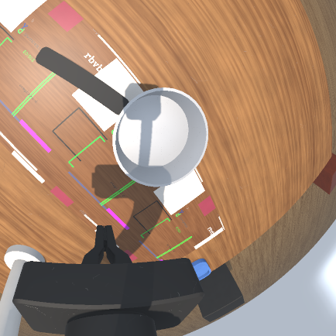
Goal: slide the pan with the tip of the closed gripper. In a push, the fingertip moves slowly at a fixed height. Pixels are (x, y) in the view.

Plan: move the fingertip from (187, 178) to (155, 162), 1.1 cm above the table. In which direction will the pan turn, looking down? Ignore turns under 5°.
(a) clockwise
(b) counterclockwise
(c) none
a

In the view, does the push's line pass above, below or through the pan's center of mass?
Below it

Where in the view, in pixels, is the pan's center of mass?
(152, 130)

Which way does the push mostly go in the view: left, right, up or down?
left
